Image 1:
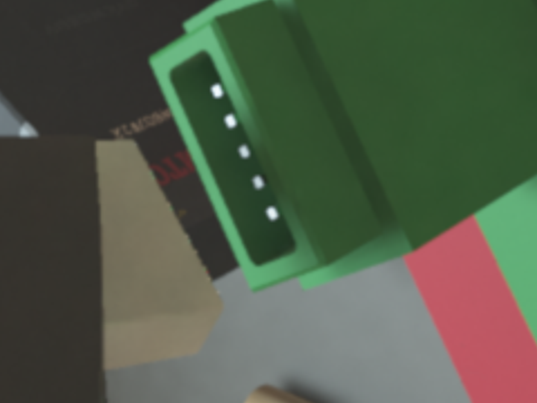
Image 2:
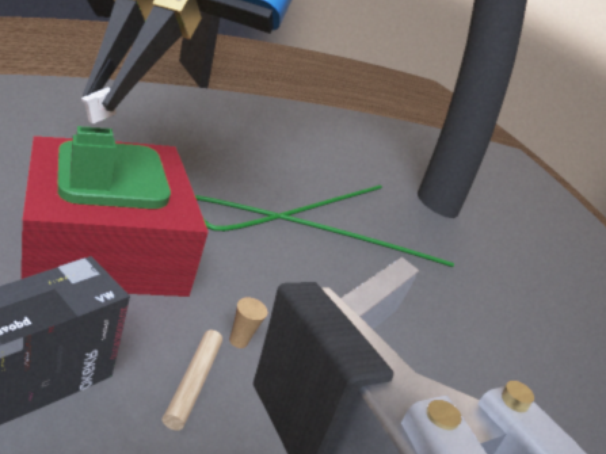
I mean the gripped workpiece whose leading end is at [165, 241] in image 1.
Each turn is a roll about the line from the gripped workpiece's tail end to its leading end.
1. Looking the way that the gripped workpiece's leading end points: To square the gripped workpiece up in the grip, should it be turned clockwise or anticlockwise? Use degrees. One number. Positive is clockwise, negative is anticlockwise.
-22
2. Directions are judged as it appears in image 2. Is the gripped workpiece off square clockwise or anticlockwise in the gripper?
Clockwise
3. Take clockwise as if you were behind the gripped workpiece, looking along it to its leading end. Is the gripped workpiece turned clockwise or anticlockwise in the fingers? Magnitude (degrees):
Clockwise, 22°
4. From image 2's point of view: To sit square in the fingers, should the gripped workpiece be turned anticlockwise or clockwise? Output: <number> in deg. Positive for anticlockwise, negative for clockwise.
22
